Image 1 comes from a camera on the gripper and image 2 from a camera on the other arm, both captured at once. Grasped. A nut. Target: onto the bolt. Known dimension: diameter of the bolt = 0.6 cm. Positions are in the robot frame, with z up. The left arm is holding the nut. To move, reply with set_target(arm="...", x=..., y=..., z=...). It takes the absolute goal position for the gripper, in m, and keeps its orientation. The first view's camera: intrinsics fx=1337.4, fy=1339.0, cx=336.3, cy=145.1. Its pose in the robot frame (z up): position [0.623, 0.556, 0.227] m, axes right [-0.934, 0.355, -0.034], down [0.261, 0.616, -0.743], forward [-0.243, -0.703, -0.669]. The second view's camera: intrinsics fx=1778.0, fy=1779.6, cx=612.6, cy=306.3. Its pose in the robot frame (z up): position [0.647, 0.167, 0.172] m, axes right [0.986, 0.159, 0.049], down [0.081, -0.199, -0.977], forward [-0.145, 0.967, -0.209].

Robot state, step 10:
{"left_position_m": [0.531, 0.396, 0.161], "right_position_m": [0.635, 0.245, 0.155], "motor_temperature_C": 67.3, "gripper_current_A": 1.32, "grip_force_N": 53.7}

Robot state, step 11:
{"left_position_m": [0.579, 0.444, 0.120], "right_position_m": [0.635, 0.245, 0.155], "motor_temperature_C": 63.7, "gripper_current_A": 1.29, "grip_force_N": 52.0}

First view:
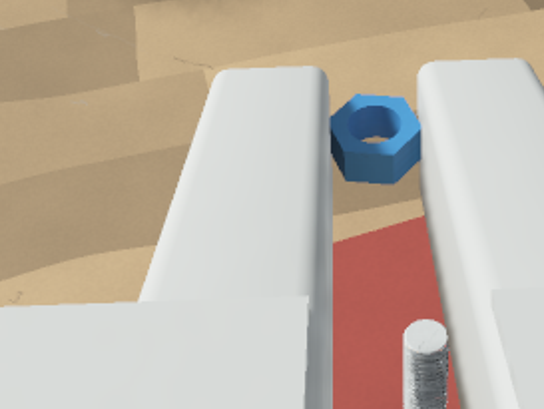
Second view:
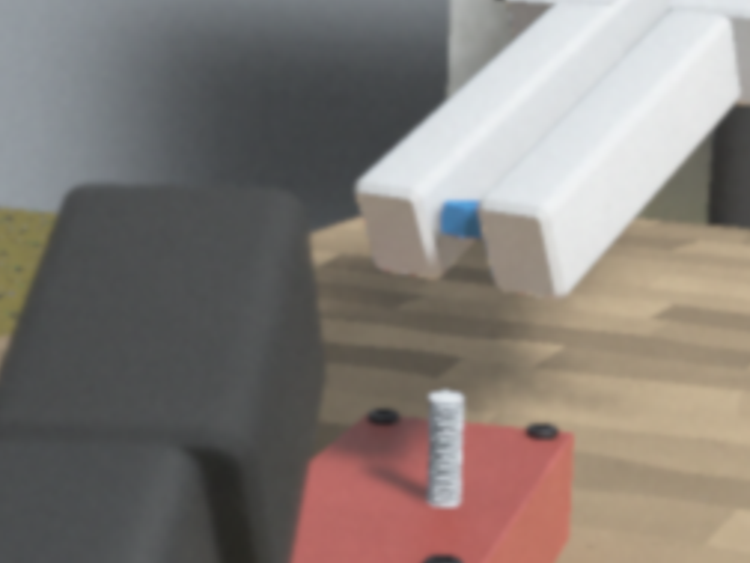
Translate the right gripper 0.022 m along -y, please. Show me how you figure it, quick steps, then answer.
Now at [0.635, 0.245, 0.155]
Move by [0.000, -0.022, 0.000]
x: 0.635 + 0.000 = 0.635
y: 0.245 - 0.022 = 0.223
z: 0.155 + 0.000 = 0.155
Final answer: set_target(arm="right", x=0.635, y=0.223, z=0.155)
